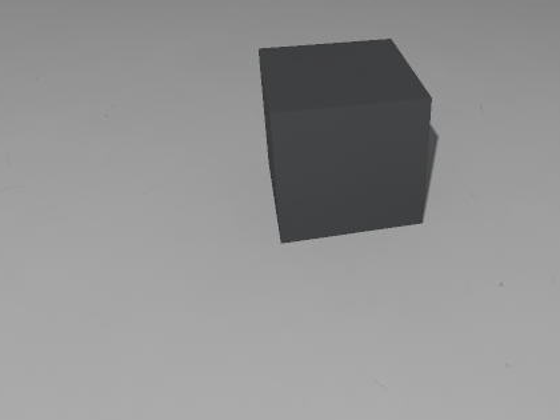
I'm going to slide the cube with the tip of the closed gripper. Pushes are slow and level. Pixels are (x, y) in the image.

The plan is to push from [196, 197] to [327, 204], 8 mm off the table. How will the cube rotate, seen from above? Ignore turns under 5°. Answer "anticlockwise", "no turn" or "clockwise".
anticlockwise

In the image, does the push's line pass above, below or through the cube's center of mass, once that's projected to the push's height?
Below it

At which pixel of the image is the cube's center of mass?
[339, 134]

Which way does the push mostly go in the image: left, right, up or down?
right
